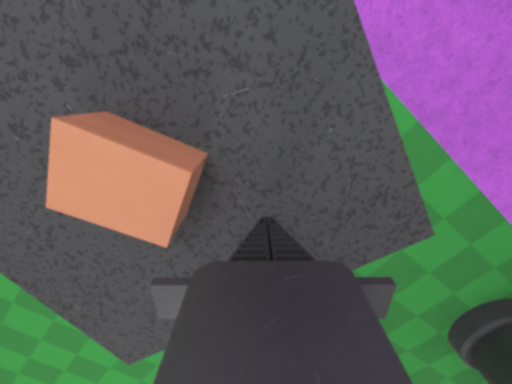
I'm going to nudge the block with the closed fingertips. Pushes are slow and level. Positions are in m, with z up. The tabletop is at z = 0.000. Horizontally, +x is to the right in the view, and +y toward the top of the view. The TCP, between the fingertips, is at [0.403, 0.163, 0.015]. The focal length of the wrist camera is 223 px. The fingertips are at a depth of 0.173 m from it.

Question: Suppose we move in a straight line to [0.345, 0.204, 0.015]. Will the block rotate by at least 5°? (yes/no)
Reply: yes
